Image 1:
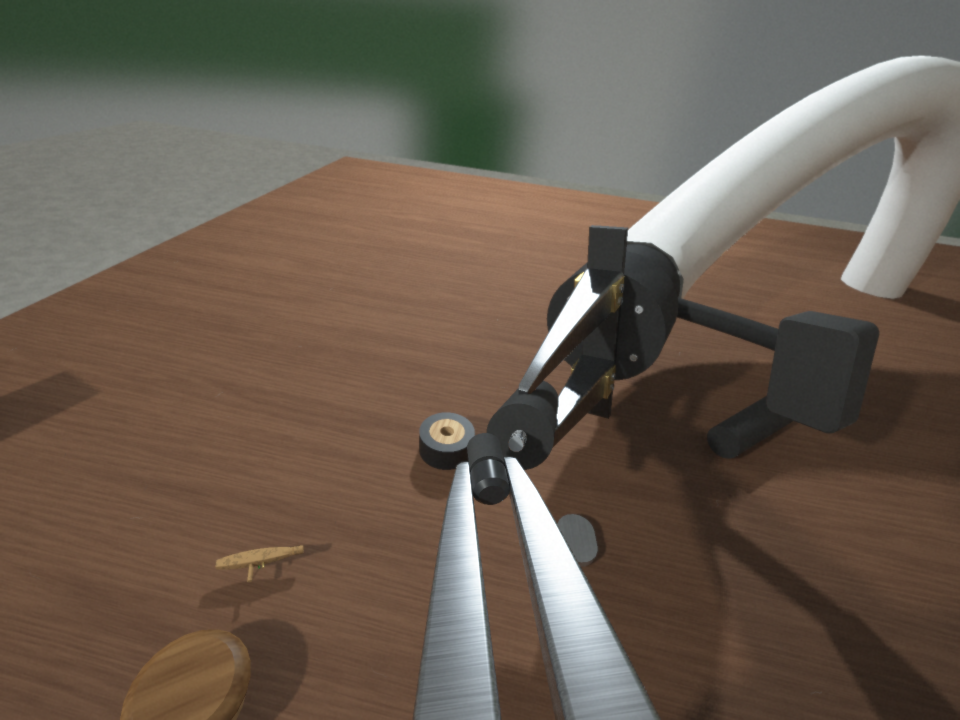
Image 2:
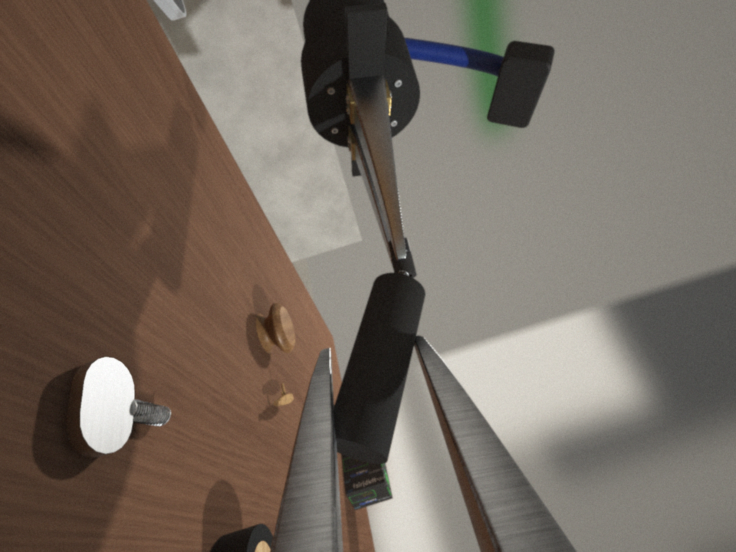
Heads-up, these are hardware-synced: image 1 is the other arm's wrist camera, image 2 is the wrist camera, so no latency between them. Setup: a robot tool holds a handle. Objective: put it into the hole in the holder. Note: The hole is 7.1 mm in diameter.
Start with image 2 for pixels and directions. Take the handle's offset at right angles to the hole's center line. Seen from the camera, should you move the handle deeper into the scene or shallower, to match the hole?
Deeper
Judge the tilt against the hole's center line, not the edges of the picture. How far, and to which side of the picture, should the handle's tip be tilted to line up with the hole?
21.2° to the left
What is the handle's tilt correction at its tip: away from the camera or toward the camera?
The tip needs 22.1° toward the camera.
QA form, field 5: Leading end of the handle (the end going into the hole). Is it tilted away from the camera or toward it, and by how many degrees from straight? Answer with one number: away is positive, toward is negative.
22.1°
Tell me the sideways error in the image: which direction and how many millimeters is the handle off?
Left, 1.1 mm
